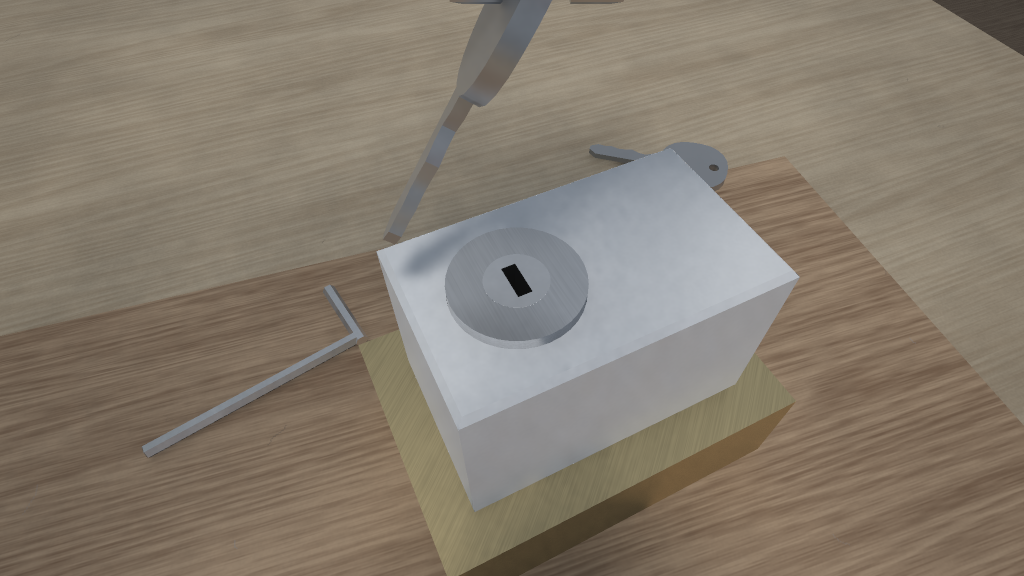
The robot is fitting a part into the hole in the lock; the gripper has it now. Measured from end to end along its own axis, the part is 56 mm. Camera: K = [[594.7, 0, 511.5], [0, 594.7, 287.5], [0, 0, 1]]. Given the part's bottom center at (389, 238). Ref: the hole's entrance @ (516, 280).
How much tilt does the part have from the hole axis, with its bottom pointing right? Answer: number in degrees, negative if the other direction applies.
-33
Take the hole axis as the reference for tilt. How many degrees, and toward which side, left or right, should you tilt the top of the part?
33 degrees, left
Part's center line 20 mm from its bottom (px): (439, 142)
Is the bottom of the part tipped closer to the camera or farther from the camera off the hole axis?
Closer
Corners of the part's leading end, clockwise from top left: (383, 233), (396, 238), (395, 244), (382, 239)
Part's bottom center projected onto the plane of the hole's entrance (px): (400, 279)
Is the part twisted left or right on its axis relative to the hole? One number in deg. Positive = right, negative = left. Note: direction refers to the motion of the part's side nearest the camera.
-26
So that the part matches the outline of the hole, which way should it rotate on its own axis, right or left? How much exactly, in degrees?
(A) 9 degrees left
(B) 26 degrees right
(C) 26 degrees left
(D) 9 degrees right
B
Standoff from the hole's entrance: 12 mm
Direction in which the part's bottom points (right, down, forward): [-0.50, 0.71, 0.50]
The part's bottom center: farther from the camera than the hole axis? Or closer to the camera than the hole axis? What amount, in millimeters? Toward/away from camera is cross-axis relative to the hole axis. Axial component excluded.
4 mm farther
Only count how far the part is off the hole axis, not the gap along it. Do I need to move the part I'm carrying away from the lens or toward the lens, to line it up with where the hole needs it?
I need to move it toward the lens.
